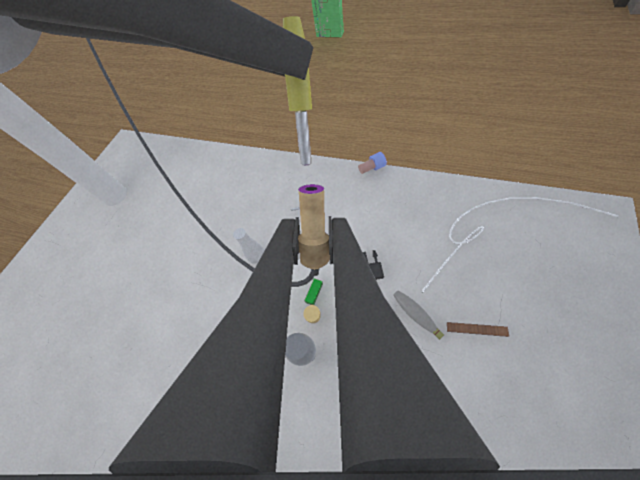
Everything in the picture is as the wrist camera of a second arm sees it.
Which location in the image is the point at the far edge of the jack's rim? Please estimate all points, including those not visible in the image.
[311, 186]

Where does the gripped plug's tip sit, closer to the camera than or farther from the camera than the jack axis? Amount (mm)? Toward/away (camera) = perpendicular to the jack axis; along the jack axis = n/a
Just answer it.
2.7 mm farther

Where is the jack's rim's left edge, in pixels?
[304, 189]

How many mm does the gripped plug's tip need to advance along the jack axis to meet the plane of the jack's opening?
8.1 mm

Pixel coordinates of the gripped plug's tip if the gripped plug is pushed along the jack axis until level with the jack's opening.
[307, 186]

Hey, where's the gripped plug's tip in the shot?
[306, 164]

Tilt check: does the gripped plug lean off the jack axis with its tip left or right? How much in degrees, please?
3° right

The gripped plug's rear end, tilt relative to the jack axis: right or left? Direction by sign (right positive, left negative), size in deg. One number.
-3

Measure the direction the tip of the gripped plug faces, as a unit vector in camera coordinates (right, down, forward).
[0.08, 0.89, 0.46]

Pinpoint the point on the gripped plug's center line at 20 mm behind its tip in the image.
[300, 103]

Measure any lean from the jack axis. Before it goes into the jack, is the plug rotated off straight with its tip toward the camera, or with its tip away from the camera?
It's rotated with its tip toward the camera.
